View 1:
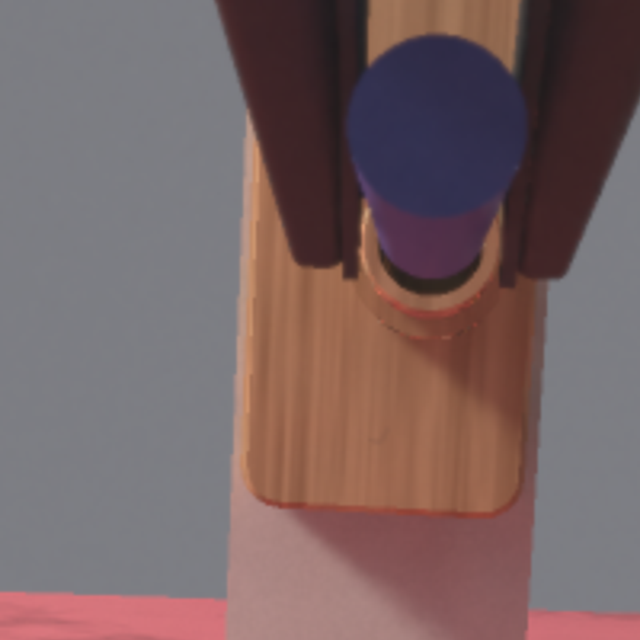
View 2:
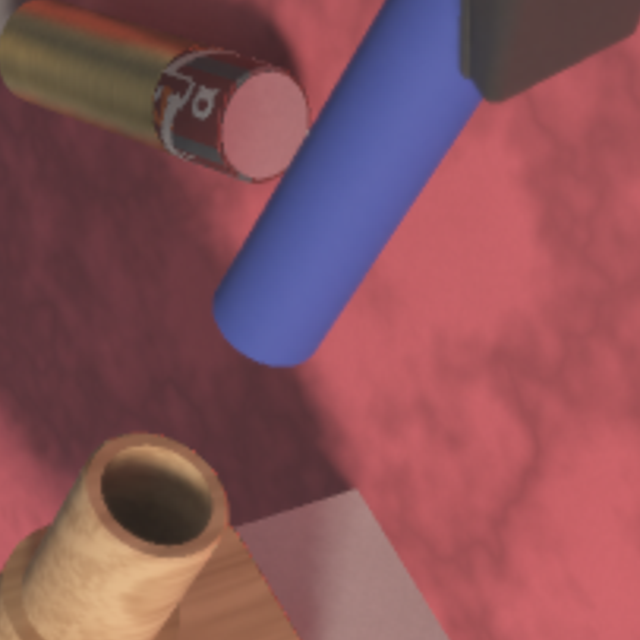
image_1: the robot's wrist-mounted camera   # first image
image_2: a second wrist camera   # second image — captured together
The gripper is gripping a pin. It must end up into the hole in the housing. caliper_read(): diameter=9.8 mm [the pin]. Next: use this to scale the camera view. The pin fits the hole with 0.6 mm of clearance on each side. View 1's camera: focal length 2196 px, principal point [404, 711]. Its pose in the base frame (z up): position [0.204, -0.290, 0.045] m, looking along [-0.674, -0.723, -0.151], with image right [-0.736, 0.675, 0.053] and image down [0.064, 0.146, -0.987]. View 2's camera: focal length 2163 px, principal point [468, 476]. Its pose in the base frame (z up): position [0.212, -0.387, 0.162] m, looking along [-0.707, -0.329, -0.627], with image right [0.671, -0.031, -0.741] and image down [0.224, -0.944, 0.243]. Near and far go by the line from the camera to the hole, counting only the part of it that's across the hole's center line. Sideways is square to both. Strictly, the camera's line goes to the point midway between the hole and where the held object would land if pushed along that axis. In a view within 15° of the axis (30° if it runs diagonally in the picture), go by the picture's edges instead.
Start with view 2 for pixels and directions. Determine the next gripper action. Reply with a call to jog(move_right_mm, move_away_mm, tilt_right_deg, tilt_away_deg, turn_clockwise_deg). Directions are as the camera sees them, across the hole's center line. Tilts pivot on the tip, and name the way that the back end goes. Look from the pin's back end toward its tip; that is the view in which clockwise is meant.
jog(0.0, 0.0, 0, 0, 0)
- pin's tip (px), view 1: [432, 222]
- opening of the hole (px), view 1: [431, 241]
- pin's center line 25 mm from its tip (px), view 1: [433, 199]
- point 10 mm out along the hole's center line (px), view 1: [431, 234]
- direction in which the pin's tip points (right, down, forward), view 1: [0.01, -0.15, 0.99]
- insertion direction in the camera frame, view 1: [0.01, -0.15, 0.99]
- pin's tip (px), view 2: [267, 318]
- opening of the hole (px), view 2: [157, 495]
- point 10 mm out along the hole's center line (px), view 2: [194, 435]
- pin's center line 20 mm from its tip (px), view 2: [362, 165]
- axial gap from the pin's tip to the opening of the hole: 27.8 mm
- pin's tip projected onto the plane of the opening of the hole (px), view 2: [157, 495]
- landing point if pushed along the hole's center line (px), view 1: [431, 241]
